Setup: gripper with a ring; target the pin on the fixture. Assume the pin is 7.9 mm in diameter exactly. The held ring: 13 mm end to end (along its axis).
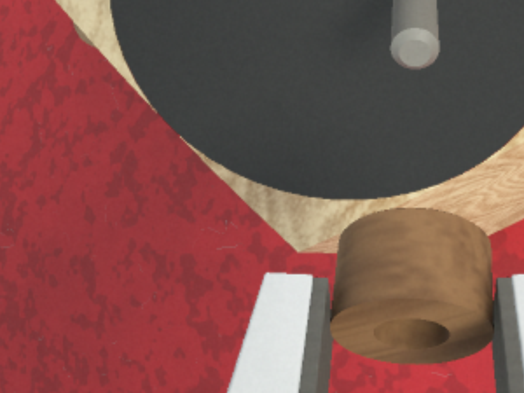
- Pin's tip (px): [415, 53]
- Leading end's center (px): [414, 247]
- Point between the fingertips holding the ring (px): [412, 305]
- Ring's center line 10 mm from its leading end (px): [412, 311]
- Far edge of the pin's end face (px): [415, 66]
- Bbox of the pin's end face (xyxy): [399, 39, 430, 66]
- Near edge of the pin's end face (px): [414, 39]
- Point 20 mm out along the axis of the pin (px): [415, 128]
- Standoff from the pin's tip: 30.7 mm
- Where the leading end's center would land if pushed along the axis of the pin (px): [414, 117]
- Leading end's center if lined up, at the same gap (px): [415, 178]
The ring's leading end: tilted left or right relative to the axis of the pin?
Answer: Right
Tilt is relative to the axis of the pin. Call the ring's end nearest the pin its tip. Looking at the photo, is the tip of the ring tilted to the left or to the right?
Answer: To the right.
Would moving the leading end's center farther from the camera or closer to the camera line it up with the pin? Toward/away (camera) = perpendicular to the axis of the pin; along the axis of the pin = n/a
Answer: Closer
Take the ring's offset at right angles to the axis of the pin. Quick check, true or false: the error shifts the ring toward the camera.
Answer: False
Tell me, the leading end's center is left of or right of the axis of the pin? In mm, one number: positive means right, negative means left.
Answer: -0.2
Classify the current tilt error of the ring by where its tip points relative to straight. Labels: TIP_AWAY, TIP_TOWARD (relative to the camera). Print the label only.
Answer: TIP_TOWARD
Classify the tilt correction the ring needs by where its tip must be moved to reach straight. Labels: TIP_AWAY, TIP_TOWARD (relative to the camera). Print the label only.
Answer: TIP_AWAY
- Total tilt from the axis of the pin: 13°
